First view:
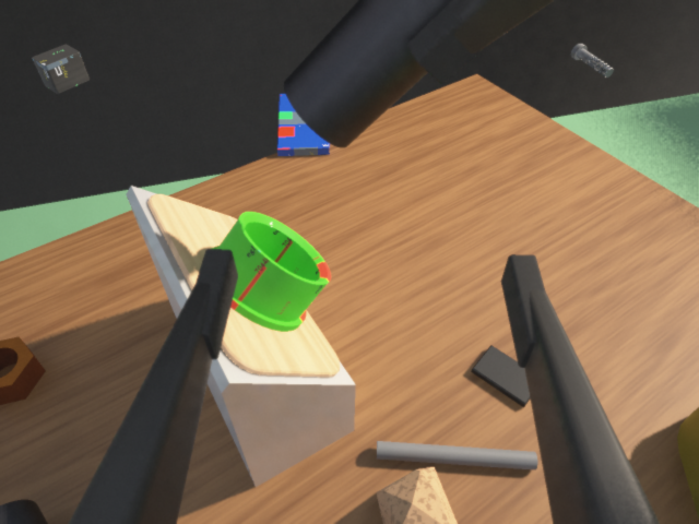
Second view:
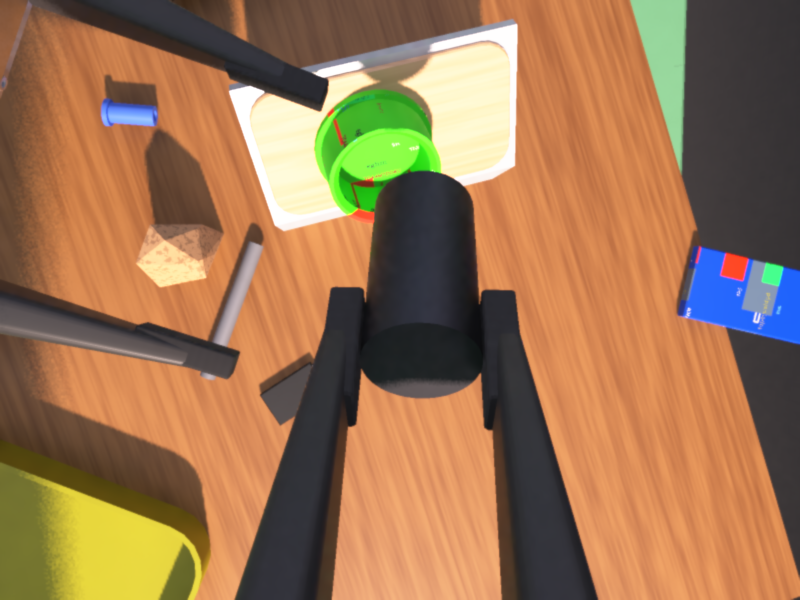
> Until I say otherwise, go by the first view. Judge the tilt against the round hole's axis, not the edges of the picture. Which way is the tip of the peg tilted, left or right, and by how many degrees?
Left, 10 degrees
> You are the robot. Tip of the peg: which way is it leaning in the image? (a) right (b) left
b
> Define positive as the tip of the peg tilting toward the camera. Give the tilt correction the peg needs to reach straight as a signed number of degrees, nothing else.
13
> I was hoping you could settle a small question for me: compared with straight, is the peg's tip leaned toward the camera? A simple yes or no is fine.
No
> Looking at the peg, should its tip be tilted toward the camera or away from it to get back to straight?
toward
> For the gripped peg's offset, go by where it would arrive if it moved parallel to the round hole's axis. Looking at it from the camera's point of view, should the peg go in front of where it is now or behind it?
behind
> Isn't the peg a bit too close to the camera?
Yes
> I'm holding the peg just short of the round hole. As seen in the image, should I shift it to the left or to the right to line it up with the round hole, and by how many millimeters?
To the right, 18 mm
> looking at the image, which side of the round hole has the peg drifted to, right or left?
left
